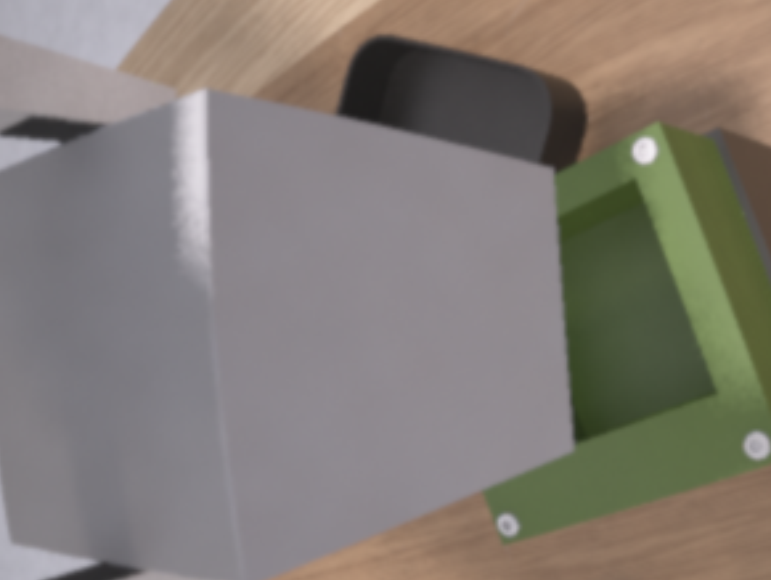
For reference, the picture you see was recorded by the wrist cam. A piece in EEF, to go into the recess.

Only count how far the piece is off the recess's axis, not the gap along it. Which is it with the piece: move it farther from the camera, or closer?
Move it closer to the camera, 4 mm.

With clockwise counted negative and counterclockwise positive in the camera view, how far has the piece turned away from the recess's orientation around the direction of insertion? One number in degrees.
-17.4°

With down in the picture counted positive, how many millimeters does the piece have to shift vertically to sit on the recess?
6 mm

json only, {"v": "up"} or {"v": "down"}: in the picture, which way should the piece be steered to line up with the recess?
{"v": "down"}

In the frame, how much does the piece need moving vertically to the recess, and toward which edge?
6 mm, toward the bottom edge

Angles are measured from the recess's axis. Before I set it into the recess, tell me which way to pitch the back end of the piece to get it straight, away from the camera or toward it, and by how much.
Away from the camera by 4.9°

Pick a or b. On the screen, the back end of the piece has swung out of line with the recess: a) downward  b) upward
b
